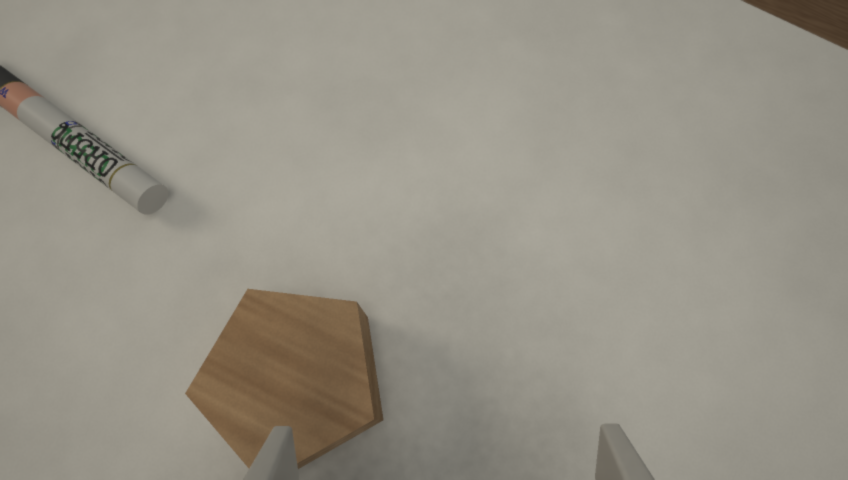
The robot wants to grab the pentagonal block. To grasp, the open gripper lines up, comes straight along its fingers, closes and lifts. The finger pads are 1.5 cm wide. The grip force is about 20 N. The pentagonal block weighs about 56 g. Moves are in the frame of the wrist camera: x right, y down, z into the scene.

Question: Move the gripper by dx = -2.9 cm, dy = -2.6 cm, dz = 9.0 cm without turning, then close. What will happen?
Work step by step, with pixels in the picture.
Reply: Open fingertips: (279, 292) and (446, 290)
Their height above the table: 2.2 cm
Way in: a finger hits the pentagonal block at (267, 331).
Answer: A finger hits the pentagonal block on the way in.

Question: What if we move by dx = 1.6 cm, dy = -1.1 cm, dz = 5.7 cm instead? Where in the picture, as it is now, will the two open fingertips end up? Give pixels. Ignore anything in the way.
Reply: (388, 349) and (589, 346)
